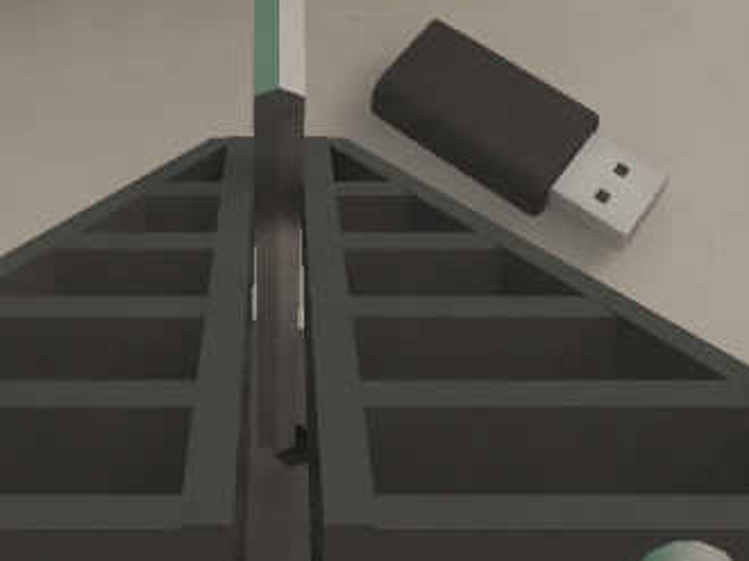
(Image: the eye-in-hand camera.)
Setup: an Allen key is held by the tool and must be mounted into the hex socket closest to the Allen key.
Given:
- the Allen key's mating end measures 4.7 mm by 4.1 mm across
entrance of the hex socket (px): (294, 445)
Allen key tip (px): (276, 434)
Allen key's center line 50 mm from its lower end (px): (278, 183)
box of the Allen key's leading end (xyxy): [258, 414, 295, 454]
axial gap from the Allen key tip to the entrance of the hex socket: 6 mm
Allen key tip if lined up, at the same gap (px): (295, 423)
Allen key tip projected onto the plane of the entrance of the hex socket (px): (275, 456)
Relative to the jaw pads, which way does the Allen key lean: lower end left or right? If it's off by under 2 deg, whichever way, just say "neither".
neither
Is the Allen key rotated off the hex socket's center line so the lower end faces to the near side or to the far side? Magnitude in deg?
near side, 1 deg
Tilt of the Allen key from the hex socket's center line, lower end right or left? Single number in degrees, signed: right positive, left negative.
1
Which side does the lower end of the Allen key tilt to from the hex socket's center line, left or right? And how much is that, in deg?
right, 1 deg
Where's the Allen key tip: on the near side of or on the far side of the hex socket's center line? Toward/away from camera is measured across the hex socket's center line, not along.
near side
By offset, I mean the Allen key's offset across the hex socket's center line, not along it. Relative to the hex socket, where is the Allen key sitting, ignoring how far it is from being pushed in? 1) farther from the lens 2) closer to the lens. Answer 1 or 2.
2
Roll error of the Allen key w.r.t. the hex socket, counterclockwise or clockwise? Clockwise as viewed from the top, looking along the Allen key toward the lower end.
counterclockwise
